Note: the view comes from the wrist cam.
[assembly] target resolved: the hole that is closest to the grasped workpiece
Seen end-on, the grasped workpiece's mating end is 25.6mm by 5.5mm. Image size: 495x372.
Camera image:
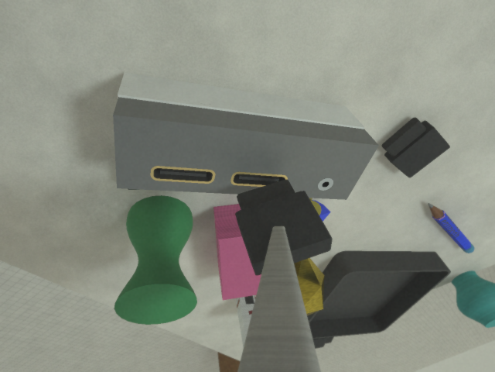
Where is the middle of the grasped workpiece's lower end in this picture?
(262, 189)

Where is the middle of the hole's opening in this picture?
(259, 180)

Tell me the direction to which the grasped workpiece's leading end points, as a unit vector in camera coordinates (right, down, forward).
[-0.28, -0.69, 0.67]

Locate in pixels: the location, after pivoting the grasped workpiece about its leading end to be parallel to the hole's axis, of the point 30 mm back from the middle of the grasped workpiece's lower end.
(279, 240)

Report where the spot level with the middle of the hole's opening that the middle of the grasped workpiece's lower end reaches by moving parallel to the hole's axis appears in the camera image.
(259, 180)

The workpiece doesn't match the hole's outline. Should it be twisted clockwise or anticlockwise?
clockwise

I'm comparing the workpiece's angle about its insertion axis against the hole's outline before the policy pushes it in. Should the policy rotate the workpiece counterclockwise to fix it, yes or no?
No.

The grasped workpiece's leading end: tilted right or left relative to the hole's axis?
Left

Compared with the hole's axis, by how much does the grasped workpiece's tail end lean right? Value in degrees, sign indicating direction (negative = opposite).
5

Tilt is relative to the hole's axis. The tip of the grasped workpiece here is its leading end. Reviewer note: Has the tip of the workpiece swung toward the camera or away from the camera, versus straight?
The tip has swung 5° toward the camera.

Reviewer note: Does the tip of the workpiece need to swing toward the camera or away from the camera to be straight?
The tip needs to swing 5° away from the camera.
